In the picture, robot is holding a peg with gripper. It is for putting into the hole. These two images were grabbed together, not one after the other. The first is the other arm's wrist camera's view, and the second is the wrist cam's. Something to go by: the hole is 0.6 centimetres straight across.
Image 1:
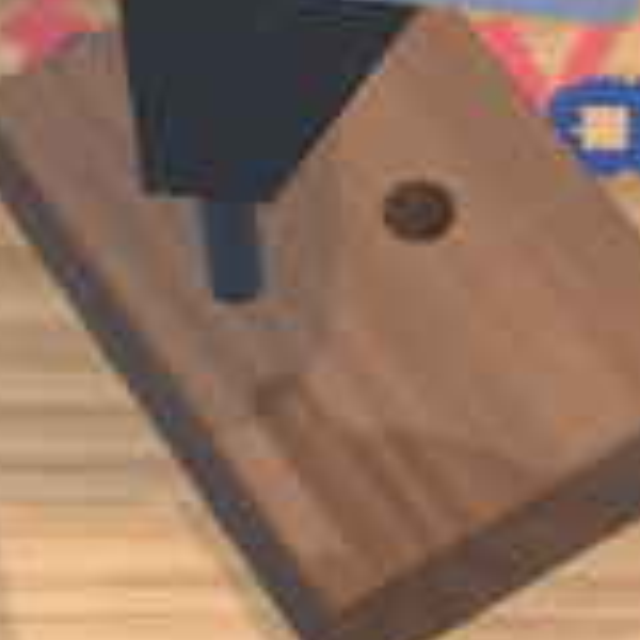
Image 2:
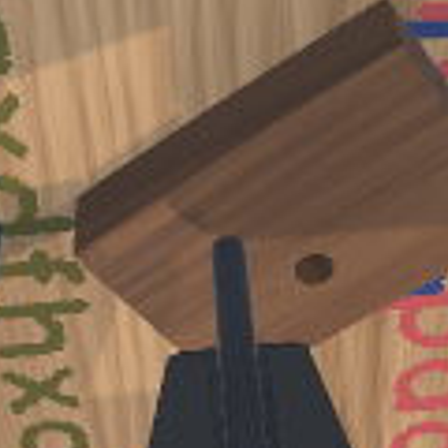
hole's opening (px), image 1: [419, 211]
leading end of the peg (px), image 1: [236, 279]
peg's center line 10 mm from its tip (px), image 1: [227, 205]
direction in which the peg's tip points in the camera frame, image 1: [0.03, 0.59, 0.81]
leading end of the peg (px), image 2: [228, 248]
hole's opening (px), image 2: [314, 269]
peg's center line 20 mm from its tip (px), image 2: [237, 353]
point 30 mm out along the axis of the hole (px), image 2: [340, 420]
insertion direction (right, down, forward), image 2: [-0.12, -0.70, 0.70]
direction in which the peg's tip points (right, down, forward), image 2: [-0.12, -0.70, 0.70]
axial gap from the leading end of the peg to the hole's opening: 9.7 mm
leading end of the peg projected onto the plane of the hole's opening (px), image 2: [224, 204]
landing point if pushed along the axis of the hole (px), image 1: [244, 346]
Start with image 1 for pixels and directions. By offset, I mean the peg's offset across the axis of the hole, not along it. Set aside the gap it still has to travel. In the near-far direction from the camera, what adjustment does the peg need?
Move it farther from the camera.
